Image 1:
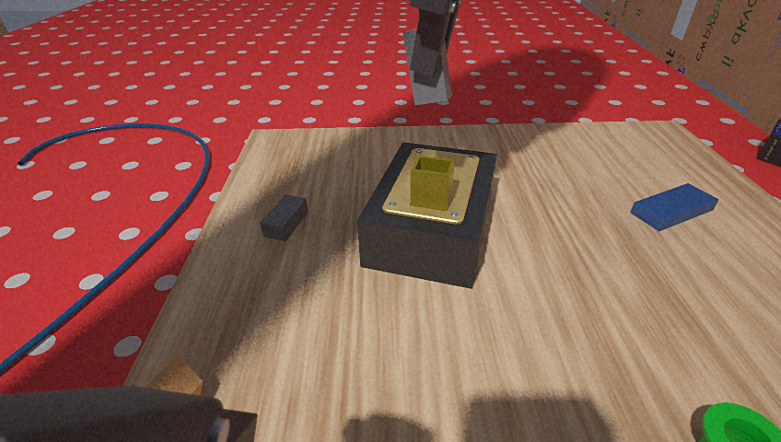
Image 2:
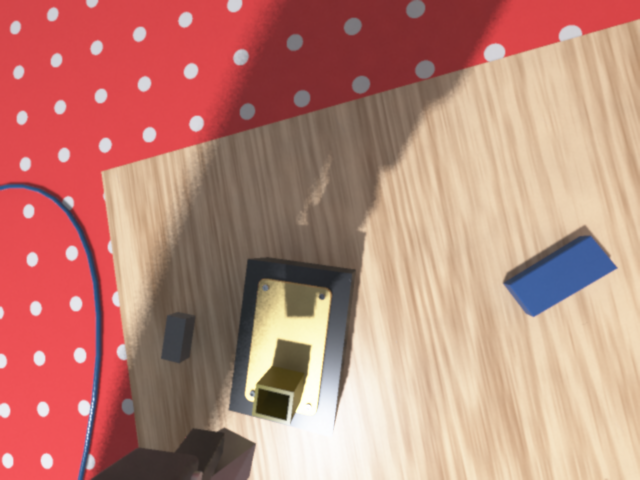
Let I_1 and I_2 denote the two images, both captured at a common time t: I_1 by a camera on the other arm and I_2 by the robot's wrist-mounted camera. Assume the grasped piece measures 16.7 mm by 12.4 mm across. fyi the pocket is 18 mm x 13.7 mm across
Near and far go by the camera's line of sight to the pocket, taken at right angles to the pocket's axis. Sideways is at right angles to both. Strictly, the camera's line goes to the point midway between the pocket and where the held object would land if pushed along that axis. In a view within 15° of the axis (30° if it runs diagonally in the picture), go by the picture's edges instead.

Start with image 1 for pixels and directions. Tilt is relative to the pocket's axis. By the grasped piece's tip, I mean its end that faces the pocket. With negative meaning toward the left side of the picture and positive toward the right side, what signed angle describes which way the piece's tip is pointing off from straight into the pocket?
+12°

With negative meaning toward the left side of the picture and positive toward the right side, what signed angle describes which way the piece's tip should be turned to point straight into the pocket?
-12°

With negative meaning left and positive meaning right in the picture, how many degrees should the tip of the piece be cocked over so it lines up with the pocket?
-12°

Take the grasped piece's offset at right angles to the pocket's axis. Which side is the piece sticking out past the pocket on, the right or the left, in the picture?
left

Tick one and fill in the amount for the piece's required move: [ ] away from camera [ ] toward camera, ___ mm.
Toward camera, 1 mm

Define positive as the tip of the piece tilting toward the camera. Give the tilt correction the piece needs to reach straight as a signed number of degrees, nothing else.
-11
